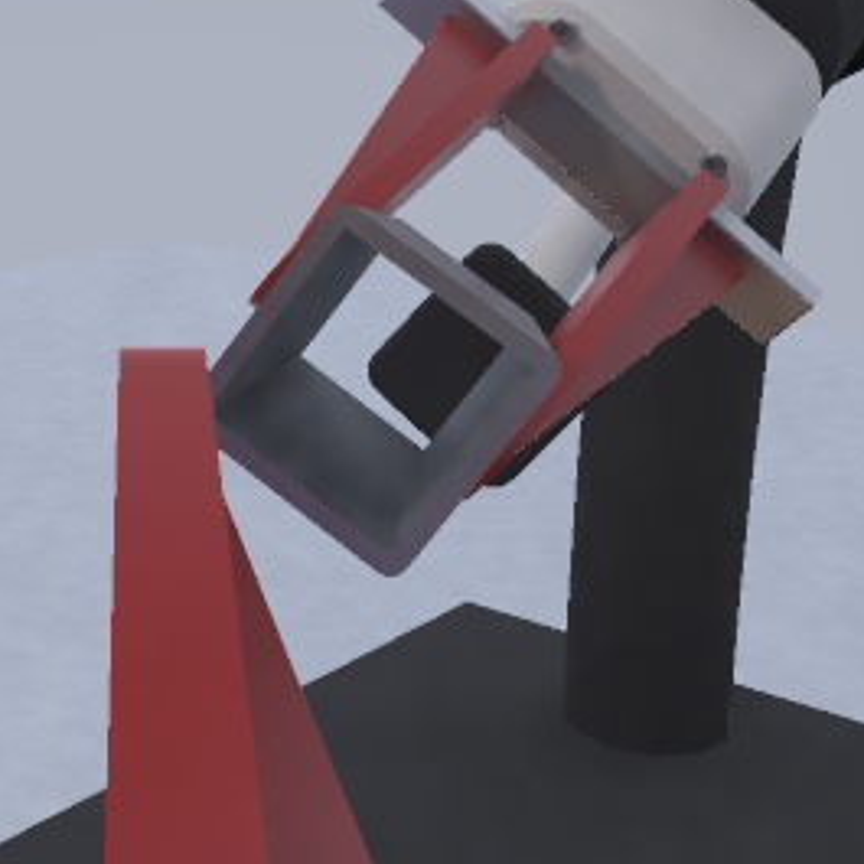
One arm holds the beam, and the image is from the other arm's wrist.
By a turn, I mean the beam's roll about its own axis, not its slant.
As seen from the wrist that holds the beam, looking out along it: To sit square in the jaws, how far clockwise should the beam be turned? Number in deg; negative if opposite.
-5

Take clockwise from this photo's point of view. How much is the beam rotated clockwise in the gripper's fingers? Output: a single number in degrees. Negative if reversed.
-5

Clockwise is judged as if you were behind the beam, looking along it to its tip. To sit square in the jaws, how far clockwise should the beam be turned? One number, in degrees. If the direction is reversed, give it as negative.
-5

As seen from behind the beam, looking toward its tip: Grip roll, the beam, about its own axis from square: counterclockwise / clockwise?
clockwise

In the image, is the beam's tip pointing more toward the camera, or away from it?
toward
